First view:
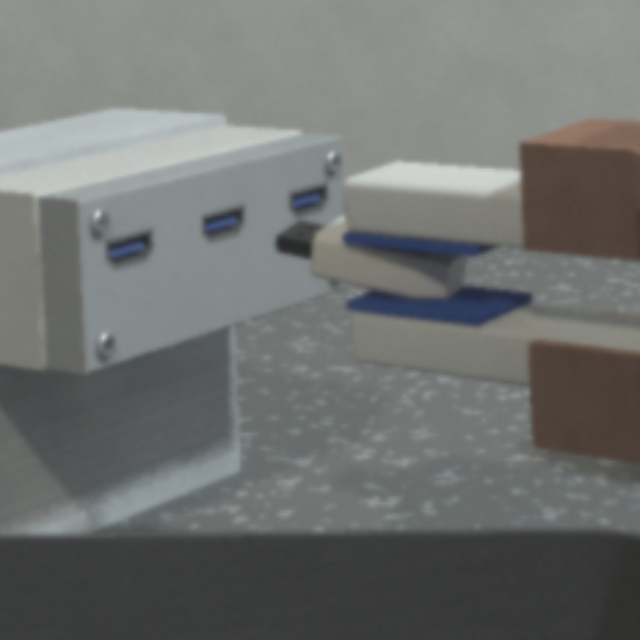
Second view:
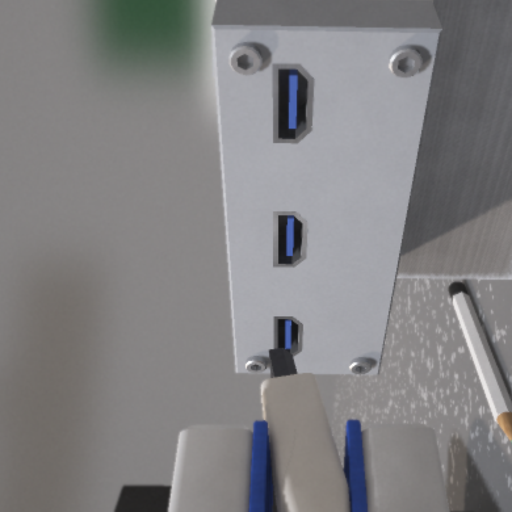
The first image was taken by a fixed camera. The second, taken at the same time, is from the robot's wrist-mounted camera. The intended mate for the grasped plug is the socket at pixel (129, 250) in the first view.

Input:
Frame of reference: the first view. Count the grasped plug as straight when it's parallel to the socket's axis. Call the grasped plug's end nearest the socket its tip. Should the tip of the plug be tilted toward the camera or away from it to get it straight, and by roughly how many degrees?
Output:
Away from the camera, 16.4°
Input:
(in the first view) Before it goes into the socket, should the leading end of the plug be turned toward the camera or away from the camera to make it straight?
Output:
away
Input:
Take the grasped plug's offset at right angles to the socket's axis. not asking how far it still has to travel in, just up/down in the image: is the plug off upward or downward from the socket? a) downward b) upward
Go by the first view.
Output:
b
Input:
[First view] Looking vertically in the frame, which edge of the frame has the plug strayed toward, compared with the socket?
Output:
The top edge
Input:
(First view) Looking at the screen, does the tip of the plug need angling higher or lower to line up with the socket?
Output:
Lower
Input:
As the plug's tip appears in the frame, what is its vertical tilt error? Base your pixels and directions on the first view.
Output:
Tip tilted up
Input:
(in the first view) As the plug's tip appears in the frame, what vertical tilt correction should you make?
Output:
Tip tilted down
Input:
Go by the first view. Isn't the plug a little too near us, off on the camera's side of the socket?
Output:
No
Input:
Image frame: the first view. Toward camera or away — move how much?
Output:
21.6 mm toward the camera.
